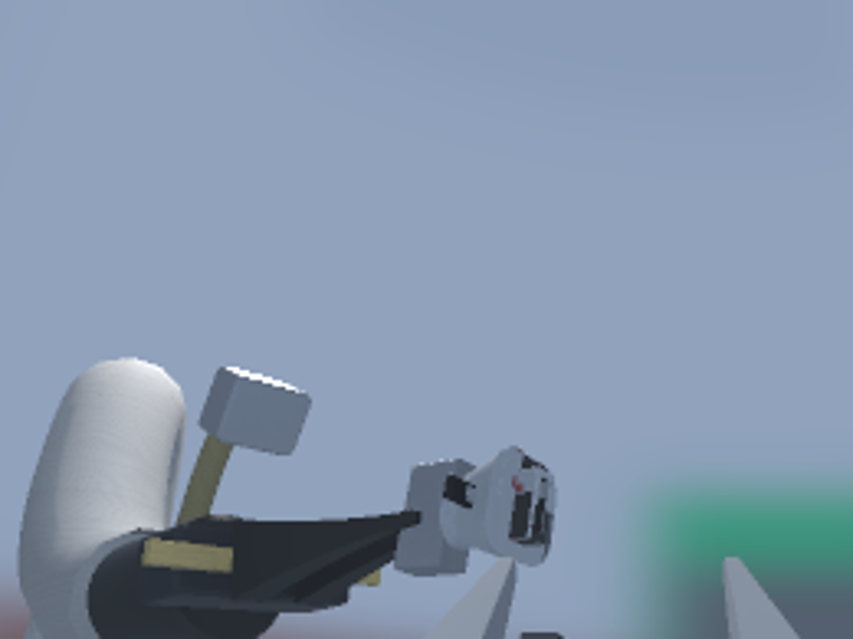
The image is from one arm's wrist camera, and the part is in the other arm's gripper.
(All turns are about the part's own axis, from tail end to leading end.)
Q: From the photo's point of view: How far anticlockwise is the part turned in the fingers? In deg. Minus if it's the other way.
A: -10

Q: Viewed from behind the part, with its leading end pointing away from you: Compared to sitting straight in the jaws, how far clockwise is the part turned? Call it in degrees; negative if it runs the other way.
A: -10
